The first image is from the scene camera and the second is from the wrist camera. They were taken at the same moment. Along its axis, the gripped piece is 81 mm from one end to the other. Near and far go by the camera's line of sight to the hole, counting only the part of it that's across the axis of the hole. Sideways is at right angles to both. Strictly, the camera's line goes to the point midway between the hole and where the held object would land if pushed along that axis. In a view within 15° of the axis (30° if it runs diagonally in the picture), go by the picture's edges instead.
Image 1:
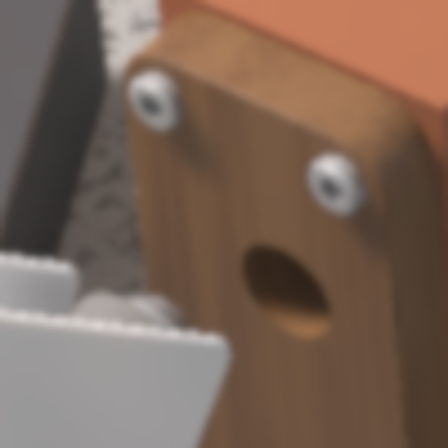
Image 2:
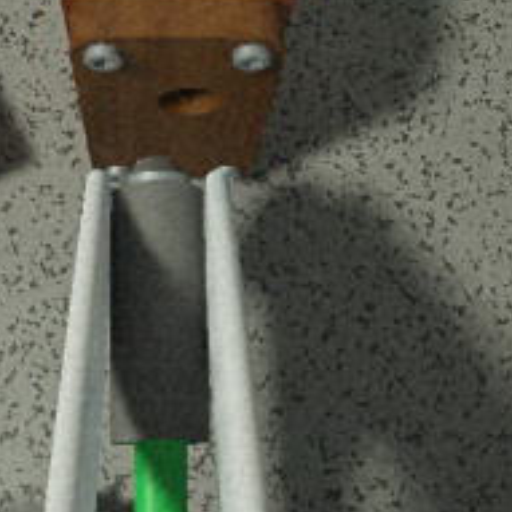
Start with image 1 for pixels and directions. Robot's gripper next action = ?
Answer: Move the gripped piece 5.5 mm toward the bottom of the picture and 2.3 mm toward the viewer. Then guide it straight in.
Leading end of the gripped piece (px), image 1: (168, 326)
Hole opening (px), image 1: (286, 290)
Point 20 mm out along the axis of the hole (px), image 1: (161, 406)
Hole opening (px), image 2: (190, 101)
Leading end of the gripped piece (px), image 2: (156, 163)
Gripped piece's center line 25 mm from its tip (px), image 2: (158, 311)
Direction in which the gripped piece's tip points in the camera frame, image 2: [-0.01, -0.91, 0.41]
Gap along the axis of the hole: 11.7 mm
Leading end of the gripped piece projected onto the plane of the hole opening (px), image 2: (156, 98)
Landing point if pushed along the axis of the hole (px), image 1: (240, 259)
